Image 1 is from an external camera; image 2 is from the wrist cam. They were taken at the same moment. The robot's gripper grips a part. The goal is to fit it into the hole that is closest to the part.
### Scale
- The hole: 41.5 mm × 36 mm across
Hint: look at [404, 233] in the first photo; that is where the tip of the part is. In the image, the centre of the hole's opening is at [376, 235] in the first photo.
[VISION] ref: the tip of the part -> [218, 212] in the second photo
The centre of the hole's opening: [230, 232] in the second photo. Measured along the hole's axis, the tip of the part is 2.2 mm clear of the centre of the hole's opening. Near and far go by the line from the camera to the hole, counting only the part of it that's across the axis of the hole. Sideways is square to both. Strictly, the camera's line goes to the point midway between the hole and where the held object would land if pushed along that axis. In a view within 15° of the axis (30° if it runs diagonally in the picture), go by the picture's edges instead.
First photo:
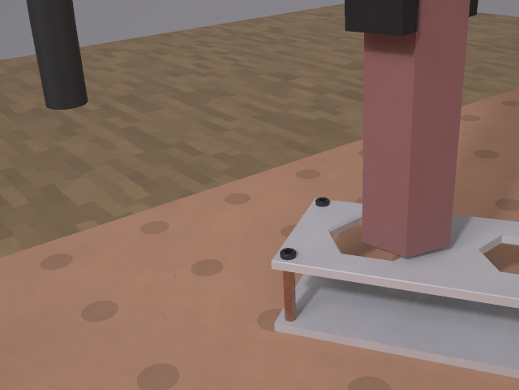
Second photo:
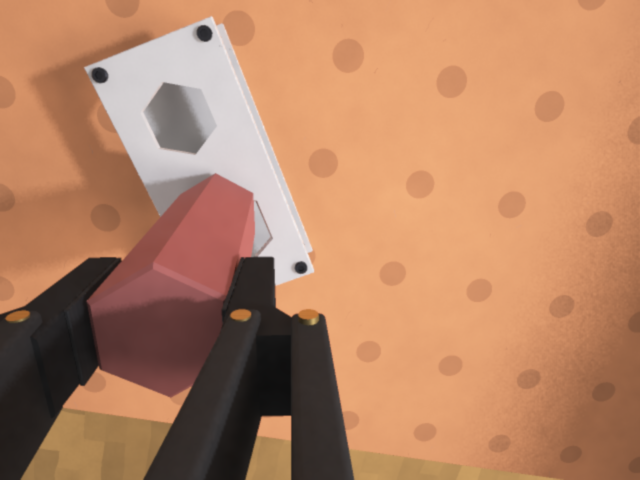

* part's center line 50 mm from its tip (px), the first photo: [409, 123]
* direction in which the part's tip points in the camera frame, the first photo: [0.06, 0.90, 0.44]

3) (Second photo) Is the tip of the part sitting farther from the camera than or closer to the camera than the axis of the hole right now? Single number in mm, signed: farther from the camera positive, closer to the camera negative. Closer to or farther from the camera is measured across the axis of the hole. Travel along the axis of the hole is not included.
-8

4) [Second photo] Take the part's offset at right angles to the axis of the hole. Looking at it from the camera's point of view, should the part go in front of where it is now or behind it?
behind
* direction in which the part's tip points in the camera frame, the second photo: [-0.08, -0.33, 0.94]
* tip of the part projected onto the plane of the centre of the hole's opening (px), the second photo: [219, 211]

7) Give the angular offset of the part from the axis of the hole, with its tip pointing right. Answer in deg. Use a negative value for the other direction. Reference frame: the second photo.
-1
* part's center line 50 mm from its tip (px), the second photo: [202, 247]
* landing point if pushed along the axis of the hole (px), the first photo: [404, 238]

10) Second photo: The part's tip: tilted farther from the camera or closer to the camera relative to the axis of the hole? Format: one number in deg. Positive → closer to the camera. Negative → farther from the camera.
-1

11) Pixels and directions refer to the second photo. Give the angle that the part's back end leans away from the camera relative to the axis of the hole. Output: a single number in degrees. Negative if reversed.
-1

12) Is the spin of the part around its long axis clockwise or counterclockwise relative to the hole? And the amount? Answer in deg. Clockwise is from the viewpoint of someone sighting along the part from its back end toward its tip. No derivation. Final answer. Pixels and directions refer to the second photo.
clockwise, 20°

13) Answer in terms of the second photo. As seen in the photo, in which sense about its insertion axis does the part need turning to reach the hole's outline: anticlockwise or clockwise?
anticlockwise
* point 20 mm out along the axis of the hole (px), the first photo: [377, 193]
